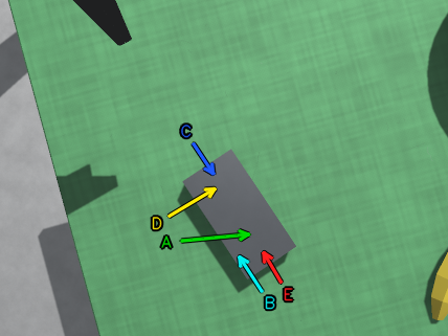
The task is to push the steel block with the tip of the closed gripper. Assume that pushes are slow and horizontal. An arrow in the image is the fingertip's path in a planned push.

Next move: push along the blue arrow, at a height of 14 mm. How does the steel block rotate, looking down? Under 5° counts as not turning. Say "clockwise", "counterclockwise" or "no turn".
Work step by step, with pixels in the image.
The push goes from (193, 143) to (213, 173).
In the image, it goes mostly down.
The center of mass is at (239, 212).
The push's line passes through the center of mass.
Pushing down, through the center of mass, slides it with almost no turn.
Answer: no turn
